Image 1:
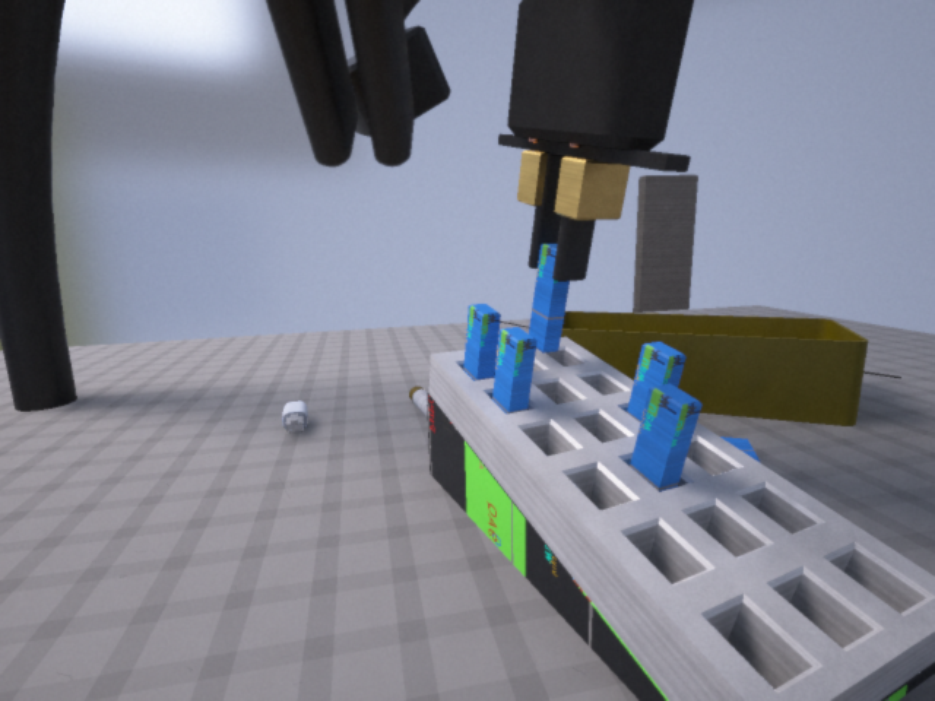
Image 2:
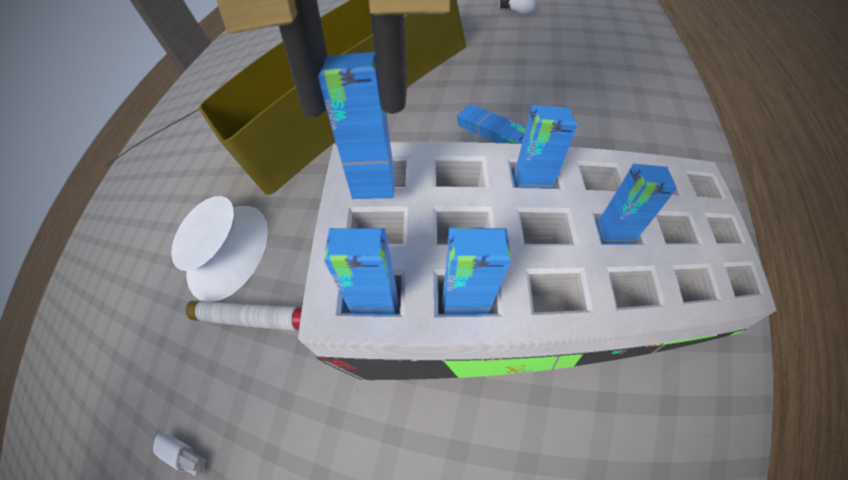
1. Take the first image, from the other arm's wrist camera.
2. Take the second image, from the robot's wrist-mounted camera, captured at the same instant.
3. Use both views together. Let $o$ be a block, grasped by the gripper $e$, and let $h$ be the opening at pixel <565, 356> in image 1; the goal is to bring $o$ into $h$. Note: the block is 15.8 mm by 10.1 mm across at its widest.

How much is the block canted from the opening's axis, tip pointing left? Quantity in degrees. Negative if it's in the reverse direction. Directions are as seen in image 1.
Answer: 0
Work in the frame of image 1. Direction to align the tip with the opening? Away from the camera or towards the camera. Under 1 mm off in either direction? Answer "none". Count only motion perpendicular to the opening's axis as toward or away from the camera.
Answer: away
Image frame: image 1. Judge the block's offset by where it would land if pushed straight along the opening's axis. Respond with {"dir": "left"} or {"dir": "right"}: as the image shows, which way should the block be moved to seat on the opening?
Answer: {"dir": "right"}
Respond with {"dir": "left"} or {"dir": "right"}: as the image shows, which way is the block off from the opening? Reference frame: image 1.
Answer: {"dir": "left"}
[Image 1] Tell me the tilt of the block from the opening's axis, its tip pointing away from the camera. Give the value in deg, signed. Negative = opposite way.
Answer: -2
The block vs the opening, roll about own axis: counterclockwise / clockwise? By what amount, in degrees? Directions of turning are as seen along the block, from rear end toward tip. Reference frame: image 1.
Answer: 0°
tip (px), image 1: (542, 347)
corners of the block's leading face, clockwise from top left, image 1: (529, 343), (541, 342), (555, 351), (543, 353)
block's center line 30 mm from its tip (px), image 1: (550, 295)
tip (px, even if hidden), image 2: (374, 190)
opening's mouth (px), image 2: (381, 171)
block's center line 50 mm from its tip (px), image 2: (352, 78)
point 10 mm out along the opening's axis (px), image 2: (379, 154)
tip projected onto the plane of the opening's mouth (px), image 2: (376, 200)
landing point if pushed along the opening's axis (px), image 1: (540, 358)
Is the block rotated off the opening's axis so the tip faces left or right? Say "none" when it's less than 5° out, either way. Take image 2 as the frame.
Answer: none
